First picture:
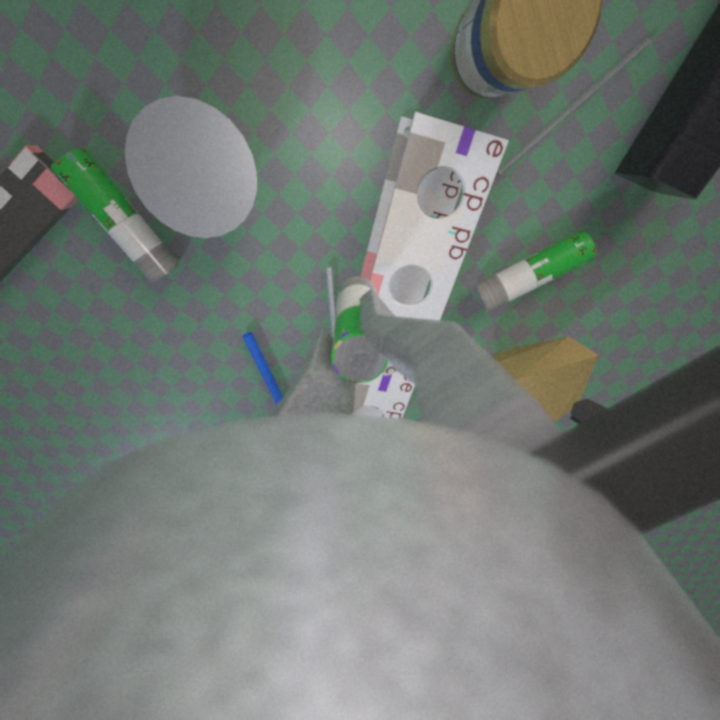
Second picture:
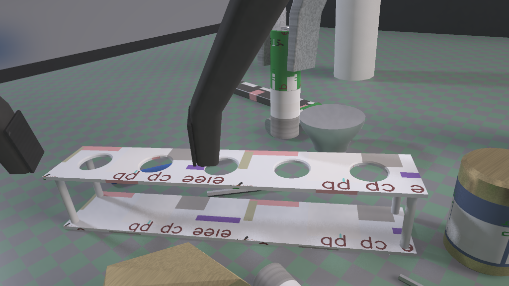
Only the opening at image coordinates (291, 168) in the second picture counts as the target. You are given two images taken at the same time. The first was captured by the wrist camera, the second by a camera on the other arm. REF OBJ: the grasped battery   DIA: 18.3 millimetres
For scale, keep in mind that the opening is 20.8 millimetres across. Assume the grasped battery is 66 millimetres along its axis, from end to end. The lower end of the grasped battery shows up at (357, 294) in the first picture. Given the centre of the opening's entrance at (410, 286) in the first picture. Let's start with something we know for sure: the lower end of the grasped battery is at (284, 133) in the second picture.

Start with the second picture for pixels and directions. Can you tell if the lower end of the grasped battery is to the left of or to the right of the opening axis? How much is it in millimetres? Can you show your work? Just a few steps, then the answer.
Leading end at (284, 133), opening at (291, 168)
Gap along the axis ≈ 9.9 mm
Pushed straight in, it lands at (285, 147)
Its miss has a component of 5.8 px to the left
Scale that way ≈ 1.6 px/mm
Offset = 5.8 / 1.6 = 3.6 mm
So: 3.6 mm left
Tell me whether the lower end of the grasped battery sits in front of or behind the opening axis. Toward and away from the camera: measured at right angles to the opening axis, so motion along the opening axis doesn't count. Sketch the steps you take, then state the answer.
The second picture: leading end at (284, 133), opening at (291, 168)
The first picture: leading end at (357, 294), opening at (410, 286)
Let g be the gap along the axis, d the offset away from the second picture's camera, and s the offset to the right in the second picture
s ≈ -3.6 mm
In the second picture it looks 22.4 mm out along the axis: 0.85 g + 0.52 d + 0.01 s = 22.4
In the first picture it looks -23.9 mm across the axis (right is positive): -0.82 d + 0.58 s = -23.9
Solving: g = 10.1 mm, d = 26.6 mm
So: Behind
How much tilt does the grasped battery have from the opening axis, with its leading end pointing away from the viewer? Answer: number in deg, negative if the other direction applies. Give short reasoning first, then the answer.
If it were straight, the grasped battery would be seen about 64° from end-on
It's seen about 66° from end-on
Its back end leans 66 - 64 = 2° away from the viewer, so its leading end points toward the viewer
So: -2
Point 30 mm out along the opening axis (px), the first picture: (422, 310)
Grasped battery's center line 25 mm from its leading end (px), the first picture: (358, 314)
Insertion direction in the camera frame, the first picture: [-0.05, -0.51, 0.86]
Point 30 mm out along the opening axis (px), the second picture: (290, 121)
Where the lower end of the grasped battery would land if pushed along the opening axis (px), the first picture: (356, 287)
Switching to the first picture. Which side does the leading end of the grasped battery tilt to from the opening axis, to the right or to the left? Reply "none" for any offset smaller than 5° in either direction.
none
